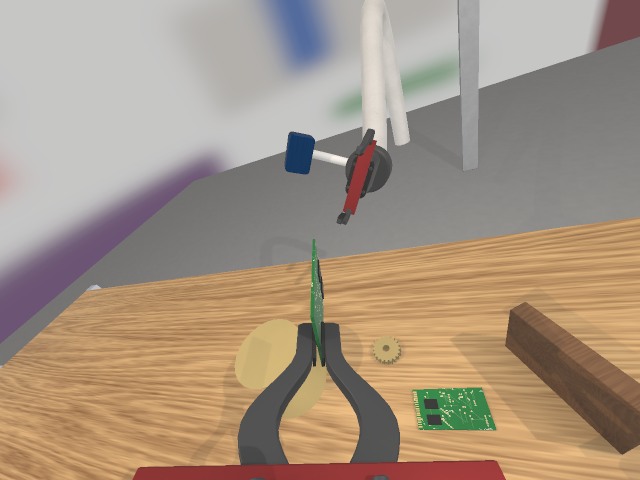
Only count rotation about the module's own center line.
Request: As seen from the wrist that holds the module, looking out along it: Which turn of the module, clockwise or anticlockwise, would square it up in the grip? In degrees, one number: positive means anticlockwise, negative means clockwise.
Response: -8.1
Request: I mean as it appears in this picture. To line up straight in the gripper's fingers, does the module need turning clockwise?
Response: yes
